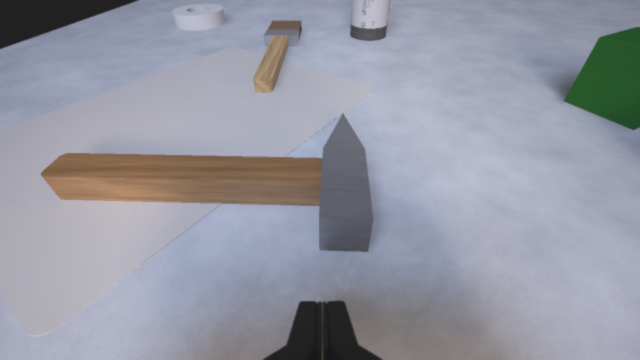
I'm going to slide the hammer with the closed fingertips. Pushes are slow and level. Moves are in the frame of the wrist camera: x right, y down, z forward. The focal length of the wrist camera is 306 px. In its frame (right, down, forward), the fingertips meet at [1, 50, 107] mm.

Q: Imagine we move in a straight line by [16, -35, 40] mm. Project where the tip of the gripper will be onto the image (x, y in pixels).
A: [354, 211]

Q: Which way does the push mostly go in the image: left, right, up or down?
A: up

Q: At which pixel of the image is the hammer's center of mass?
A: [327, 181]

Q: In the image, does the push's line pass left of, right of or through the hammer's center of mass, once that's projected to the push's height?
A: Right of it

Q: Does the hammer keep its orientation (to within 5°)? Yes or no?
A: No
